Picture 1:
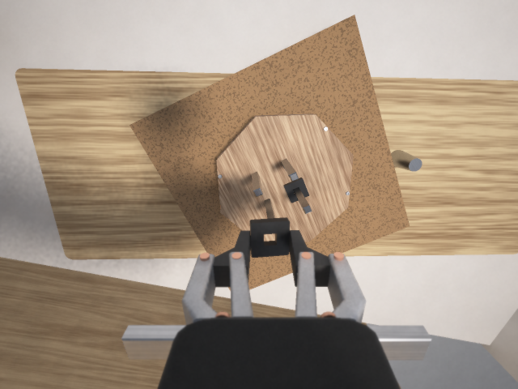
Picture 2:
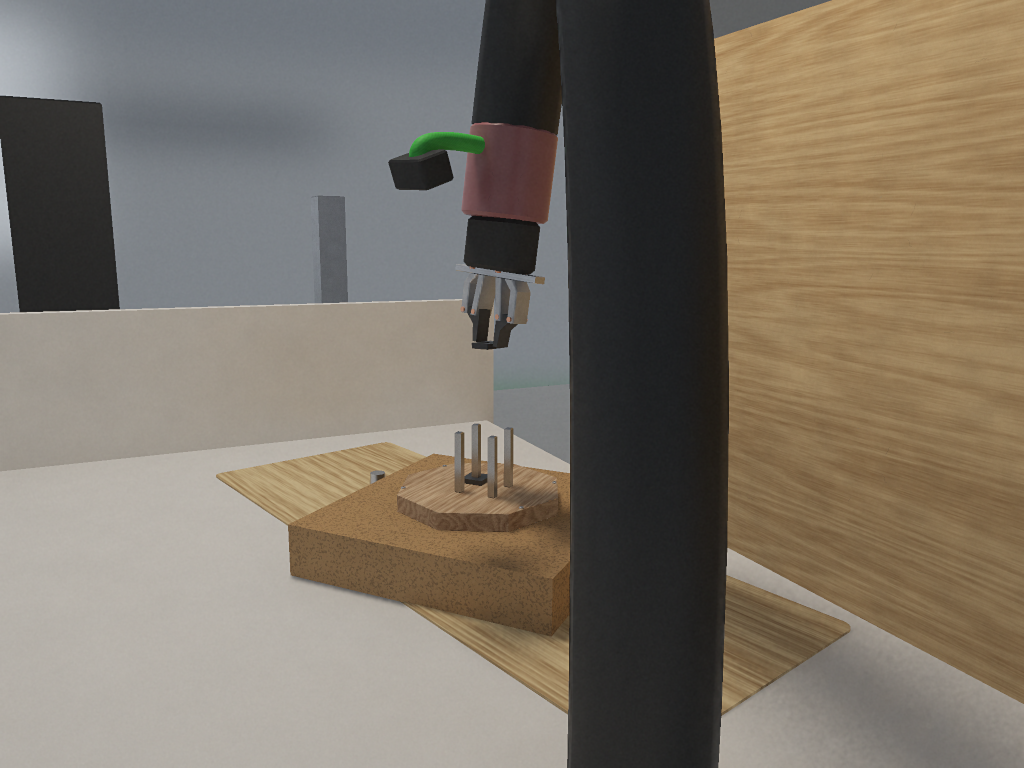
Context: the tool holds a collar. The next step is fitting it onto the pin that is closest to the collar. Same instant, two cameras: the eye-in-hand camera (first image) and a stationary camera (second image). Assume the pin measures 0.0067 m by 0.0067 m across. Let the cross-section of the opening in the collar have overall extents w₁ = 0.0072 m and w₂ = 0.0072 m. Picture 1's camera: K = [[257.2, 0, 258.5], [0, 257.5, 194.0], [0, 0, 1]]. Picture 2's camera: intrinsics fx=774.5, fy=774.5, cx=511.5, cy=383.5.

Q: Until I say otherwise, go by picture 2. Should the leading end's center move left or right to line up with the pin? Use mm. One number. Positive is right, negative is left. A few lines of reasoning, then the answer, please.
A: Leading end at (489, 348), pin at (492, 436)
Gap along the axis ≈ 80.0 mm
Pushed straight on, it lands at (488, 436)
Its miss has a component of 4.0 px left
Scale that way ≈ 1.11 px/mm
Offset = 4.0 / 1.11 = 3.6 mm
So: 3.6
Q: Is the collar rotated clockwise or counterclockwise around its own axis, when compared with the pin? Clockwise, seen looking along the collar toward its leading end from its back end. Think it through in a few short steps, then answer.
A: Across its leading end, its midline runs from (479, 349) to (498, 346)
Matched to the pin, that would run from (483, 349) to (494, 346)
So it's rolled about 23° clockwise
So: clockwise
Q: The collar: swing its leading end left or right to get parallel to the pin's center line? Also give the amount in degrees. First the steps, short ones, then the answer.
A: Leading end at (489, 348)
10 mm back along its center line: (488, 336)
If it were straight, that would be at (489, 336)
The difference has a component of 0.5 px left
At about 1.14 px/mm, that's 0.5 / 1.14 = 0.4 mm
Its back end leans asin(0.4 / 10) = 2° that way, so its leading end points right
So: left, 2 degrees
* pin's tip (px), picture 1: (258, 192)
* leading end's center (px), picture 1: (269, 235)
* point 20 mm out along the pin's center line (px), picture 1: (259, 201)
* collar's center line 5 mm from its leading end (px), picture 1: (270, 239)
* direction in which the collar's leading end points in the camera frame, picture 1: [-0.11, -0.34, 0.94]
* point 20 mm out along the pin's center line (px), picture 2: (492, 414)
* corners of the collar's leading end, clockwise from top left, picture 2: (471, 348), (490, 346), (506, 347), (487, 349)
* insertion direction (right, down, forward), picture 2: [-0.01, 0.98, 0.19]
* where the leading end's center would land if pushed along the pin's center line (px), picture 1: (261, 190)
